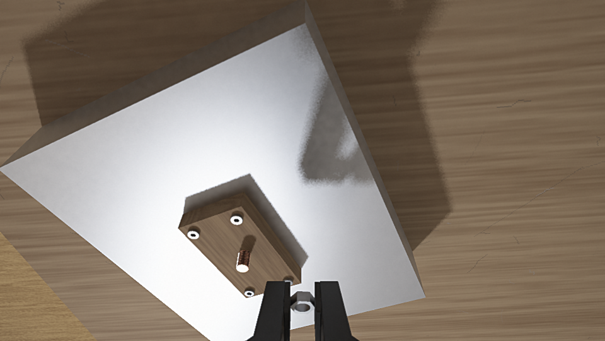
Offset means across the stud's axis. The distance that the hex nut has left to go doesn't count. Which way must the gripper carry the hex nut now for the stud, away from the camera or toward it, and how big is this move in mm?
Away from the camera, 3 mm.
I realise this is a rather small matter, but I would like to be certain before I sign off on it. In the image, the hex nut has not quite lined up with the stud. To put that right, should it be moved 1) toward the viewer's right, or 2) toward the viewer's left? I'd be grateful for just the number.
2
